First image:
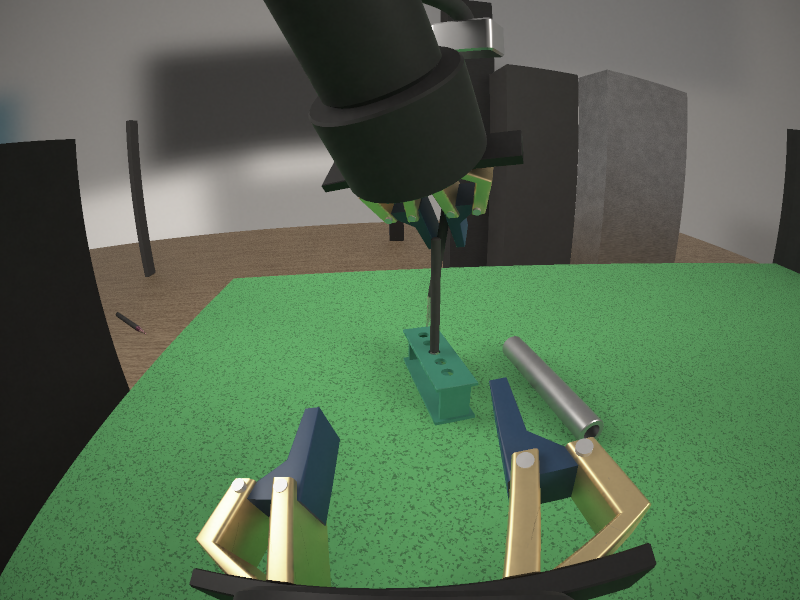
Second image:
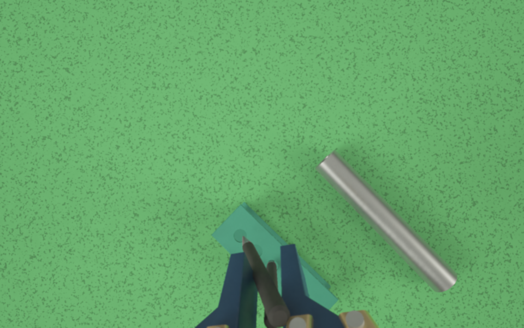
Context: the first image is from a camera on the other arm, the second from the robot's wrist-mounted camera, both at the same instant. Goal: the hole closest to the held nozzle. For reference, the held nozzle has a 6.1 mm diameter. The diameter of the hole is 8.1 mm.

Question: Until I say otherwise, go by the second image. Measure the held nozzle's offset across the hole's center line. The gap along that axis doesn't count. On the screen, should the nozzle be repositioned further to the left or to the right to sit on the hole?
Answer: It should be repositioned further to the left.
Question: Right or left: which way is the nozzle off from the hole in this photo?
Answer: It's off to the right.
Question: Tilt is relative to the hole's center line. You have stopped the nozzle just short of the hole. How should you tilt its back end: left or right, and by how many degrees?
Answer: Left, 10.5°
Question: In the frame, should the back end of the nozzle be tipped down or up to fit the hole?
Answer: up
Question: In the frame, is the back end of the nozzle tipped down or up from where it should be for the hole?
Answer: down
